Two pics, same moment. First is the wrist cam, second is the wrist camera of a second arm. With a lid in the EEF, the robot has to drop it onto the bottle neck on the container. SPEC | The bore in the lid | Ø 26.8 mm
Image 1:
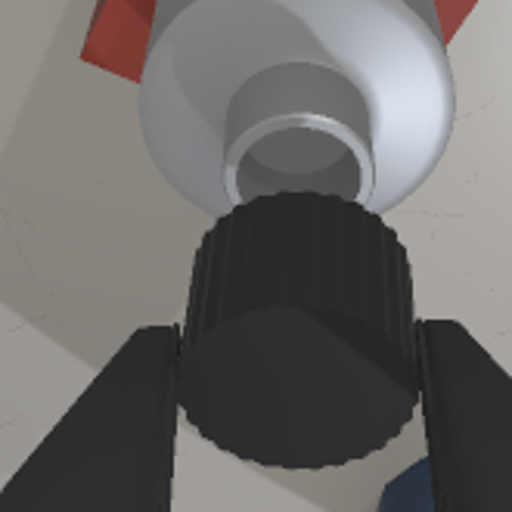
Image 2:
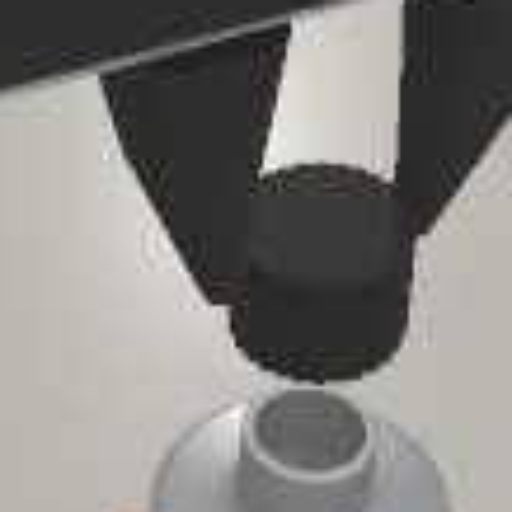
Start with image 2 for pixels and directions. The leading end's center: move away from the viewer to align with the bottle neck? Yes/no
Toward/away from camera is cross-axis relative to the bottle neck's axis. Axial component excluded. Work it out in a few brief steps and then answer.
Image 2: leading end at (317, 319), bottle neck at (310, 429)
Image 1: leading end at (301, 277), bottle neck at (298, 179)
Let g be the gap along the axis, d the offset away from image 2's camera, and s the offset to the right in image 2
s ≈ -1.1 mm
In image 2 it looks 19.1 mm out along the axis: 0.69 g + 0.73 d = 19.1
In image 1 it looks 14.1 mm out along the axis: 0.6 g - 0.64 d + 0.48 s = 14.1
Solving: g = 26.0 mm, d = 1.6 mm
Answer: No
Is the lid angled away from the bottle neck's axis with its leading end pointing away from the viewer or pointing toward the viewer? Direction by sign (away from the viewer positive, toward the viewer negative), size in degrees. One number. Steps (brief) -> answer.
Leading end at (317, 319)
20 mm back along its center line: (323, 234)
If it were straight, that would be at (327, 232)
The difference has a component of 1.9 px toward the viewer
At about 3.86 px/mm, that's 1.9 / 3.86 = 0.5 mm
Its back end leans asin(0.5 / 20) = 1° that way, so its leading end points away from the viewer
Answer: 1
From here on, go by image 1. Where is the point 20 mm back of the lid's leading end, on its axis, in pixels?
(297, 378)
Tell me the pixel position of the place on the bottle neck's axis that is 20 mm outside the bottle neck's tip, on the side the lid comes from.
(301, 259)
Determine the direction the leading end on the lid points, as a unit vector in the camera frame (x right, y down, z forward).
[0.00, -0.64, 0.77]
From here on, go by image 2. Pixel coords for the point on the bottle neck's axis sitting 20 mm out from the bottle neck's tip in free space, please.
(319, 351)
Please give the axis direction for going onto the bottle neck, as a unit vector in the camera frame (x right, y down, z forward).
[-0.10, 0.77, 0.63]
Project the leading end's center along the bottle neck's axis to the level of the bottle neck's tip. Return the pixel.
(305, 422)
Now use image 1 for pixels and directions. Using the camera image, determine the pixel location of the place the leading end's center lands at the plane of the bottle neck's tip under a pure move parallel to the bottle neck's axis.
(299, 170)
